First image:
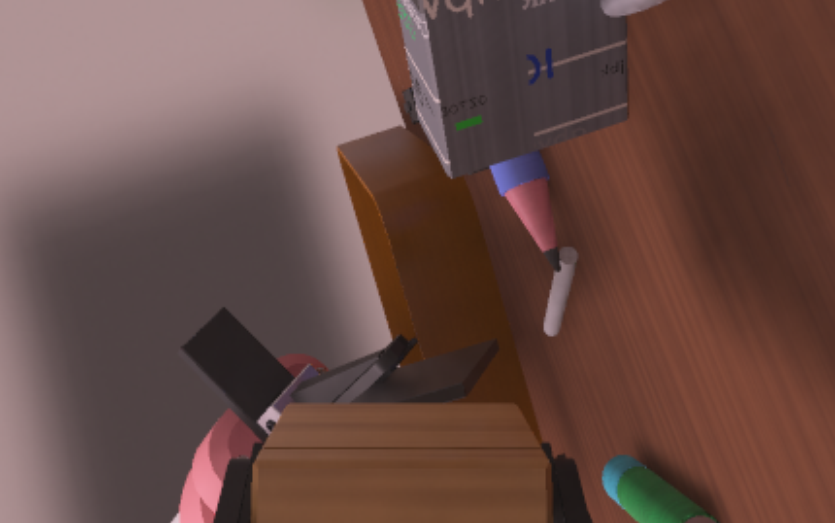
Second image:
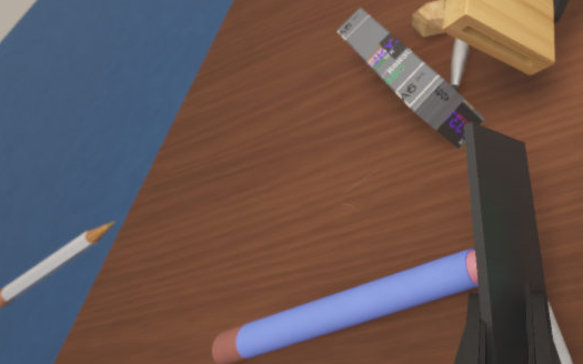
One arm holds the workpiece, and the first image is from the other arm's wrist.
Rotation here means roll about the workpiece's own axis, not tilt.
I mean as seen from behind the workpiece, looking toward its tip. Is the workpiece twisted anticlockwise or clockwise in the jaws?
Anticlockwise

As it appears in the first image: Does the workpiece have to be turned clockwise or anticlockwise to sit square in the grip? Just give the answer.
Anticlockwise

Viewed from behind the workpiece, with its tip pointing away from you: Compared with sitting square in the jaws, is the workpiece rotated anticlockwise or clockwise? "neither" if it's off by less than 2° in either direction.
Anticlockwise

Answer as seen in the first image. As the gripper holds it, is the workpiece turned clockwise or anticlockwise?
Clockwise
